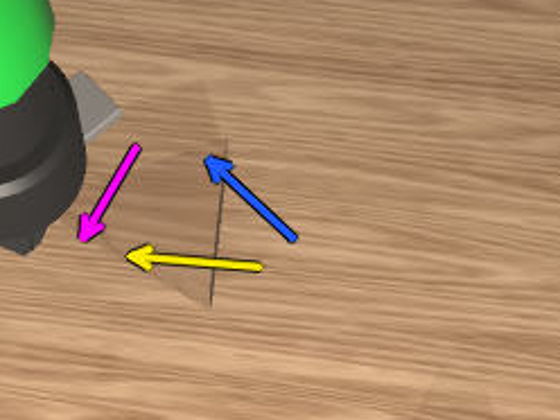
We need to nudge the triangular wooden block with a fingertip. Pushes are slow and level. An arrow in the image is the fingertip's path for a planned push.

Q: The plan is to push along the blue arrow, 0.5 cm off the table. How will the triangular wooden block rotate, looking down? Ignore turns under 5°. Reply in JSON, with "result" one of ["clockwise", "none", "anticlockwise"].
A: {"result": "anticlockwise"}
